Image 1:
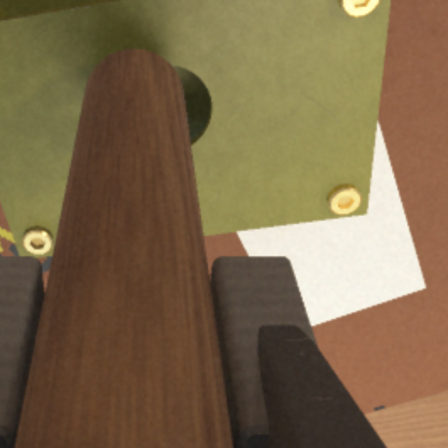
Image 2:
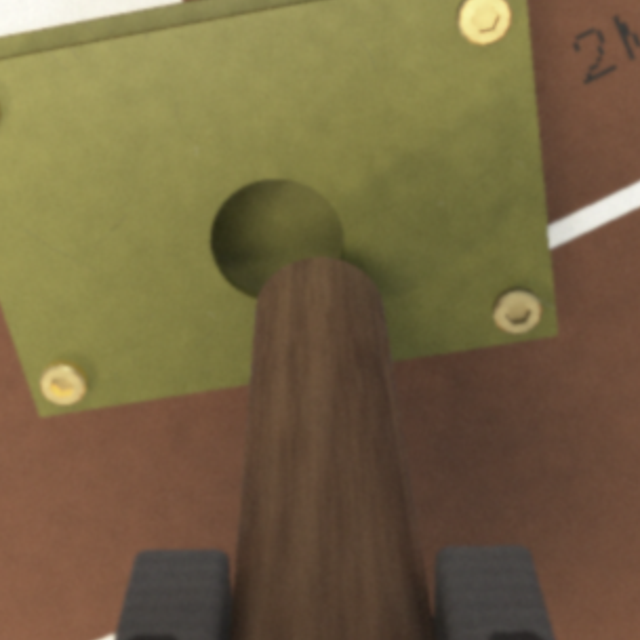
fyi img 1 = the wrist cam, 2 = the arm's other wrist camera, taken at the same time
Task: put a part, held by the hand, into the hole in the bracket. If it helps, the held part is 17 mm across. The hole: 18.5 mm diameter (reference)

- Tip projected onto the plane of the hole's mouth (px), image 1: [133, 77]
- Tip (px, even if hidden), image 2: [319, 309]
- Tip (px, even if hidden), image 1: [134, 95]
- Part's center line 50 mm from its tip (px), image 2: [329, 587]
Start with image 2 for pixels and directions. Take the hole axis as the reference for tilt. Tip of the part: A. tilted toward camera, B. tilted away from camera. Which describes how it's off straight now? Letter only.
A
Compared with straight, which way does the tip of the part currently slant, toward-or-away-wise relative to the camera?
Toward the camera
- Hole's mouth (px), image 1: [163, 111]
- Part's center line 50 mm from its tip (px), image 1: [129, 275]
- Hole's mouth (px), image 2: [277, 242]
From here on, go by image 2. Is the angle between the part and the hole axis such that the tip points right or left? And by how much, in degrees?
Left, 1.4°
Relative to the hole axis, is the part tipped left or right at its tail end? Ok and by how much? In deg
Right, 1.4°
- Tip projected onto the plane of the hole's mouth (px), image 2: [319, 286]
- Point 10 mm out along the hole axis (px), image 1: [166, 137]
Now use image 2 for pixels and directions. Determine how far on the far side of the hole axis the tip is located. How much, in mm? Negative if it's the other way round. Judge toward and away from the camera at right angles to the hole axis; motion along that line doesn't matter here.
6.3
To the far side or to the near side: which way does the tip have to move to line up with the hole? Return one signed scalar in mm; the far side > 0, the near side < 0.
-6.3
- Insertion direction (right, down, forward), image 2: [0.00, -0.41, 0.91]
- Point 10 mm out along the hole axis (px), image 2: [273, 272]
